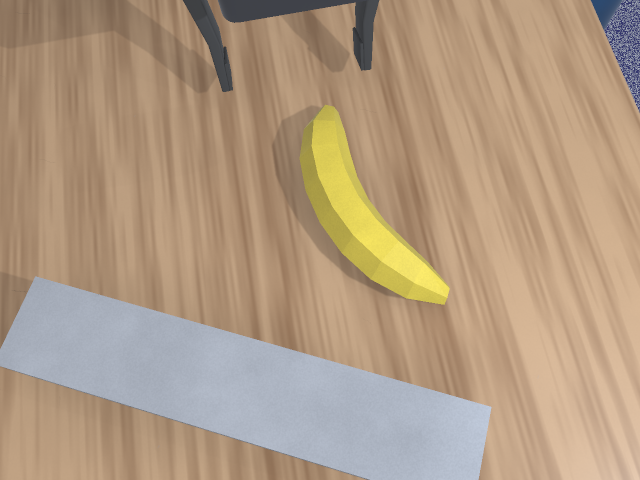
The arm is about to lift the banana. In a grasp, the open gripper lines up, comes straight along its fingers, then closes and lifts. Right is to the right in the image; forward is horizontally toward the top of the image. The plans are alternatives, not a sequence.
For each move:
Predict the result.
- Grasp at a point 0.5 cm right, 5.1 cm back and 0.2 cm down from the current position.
It's held firmly, and lifts cleanly.
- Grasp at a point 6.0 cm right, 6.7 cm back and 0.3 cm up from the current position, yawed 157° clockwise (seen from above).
A finger hits the banana on the way in.
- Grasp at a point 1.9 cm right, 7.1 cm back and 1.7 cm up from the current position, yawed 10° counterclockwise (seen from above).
The fingers miss it, and close on air.
